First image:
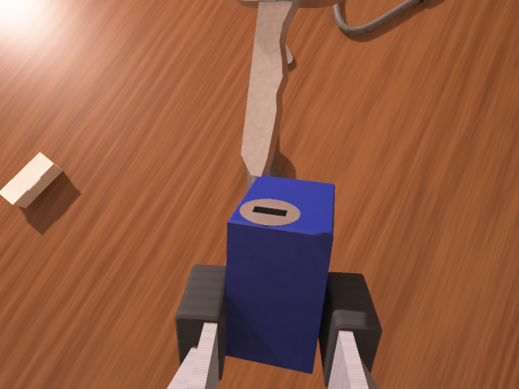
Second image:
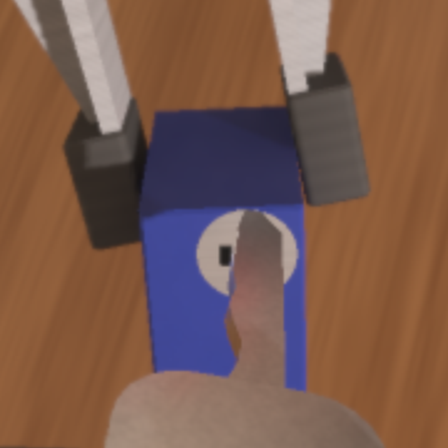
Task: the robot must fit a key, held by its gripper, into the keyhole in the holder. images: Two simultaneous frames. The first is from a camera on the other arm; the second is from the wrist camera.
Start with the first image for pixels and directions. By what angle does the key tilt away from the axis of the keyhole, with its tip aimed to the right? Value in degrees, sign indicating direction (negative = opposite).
-4

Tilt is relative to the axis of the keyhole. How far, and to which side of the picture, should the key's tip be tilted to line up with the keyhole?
4° to the right

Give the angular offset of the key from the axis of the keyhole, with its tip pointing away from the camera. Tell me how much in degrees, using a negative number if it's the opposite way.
-11

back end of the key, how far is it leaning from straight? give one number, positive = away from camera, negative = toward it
+11°

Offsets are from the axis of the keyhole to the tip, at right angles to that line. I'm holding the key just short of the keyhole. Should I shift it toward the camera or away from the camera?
I should shift it away from the camera.

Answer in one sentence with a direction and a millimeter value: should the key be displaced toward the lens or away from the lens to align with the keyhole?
It should be displaced 10.2 mm away from the lens.

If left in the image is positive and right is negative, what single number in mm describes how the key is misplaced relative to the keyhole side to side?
+2.4 mm

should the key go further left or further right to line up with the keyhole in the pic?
further right

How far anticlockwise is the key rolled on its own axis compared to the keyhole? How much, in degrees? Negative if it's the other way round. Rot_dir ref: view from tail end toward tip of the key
-15

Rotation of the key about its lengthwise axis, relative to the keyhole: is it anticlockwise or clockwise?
Clockwise
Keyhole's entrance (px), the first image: [269, 211]
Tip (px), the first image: [258, 175]
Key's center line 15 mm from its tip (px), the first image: [271, 79]
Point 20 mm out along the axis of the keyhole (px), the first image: [277, 111]
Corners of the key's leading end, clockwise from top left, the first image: [250, 174], [257, 173], [267, 175], [260, 176]
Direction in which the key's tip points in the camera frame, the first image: [-0.13, 0.97, 0.21]
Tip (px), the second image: [251, 219]
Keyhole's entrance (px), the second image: [246, 254]
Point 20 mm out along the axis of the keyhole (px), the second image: [250, 344]
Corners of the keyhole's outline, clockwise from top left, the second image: [218, 245], [274, 243], [275, 264], [219, 266]
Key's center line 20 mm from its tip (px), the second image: [248, 349]
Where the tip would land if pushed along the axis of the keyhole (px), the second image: [249, 177]
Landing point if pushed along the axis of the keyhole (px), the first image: [255, 235]
